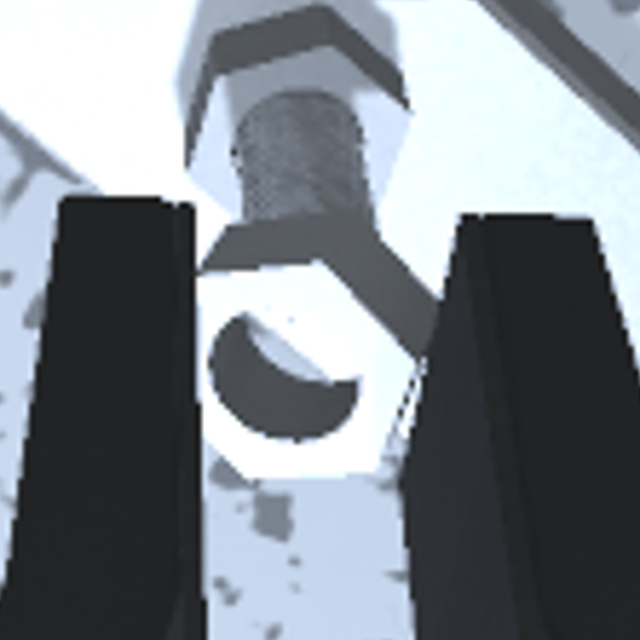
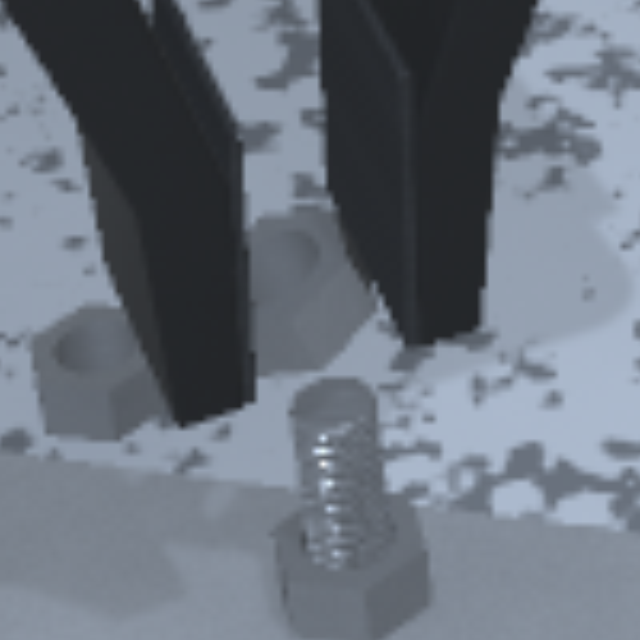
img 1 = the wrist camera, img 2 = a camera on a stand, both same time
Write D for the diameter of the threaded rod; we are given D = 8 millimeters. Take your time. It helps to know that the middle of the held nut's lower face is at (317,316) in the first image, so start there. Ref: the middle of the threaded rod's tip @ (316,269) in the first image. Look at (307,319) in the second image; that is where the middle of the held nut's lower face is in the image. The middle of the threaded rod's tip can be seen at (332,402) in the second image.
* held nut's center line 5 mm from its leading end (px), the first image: (292,359)
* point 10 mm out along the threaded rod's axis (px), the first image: (330,360)
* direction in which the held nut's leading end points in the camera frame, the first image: [0.41, -0.52, 0.75]
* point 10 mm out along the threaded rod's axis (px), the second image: (321,312)
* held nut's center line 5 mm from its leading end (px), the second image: (283,281)
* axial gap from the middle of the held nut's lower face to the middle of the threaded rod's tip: 8.3 mm
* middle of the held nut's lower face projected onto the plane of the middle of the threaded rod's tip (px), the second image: (316,394)
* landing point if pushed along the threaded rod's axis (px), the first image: (306,242)

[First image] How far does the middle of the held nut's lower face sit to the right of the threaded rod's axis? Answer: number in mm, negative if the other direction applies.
-0.4

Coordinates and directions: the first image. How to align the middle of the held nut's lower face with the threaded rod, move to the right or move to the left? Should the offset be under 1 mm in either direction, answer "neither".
neither

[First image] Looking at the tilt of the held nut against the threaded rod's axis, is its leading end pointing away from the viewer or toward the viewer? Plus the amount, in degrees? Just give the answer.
away, 6 degrees

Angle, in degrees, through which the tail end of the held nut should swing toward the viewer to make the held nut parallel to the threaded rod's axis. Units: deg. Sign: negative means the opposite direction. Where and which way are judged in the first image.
-6

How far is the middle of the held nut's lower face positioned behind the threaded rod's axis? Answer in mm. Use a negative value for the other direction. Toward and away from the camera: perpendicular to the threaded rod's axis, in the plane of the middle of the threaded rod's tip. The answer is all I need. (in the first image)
-2.0

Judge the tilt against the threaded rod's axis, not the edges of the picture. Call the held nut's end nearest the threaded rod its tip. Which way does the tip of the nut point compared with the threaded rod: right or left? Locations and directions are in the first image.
Right

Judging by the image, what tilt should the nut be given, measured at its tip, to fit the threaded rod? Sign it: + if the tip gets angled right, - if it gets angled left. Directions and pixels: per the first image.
-19°

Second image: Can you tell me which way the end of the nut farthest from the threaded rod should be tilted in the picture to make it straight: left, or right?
Right

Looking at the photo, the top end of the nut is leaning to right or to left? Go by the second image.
left
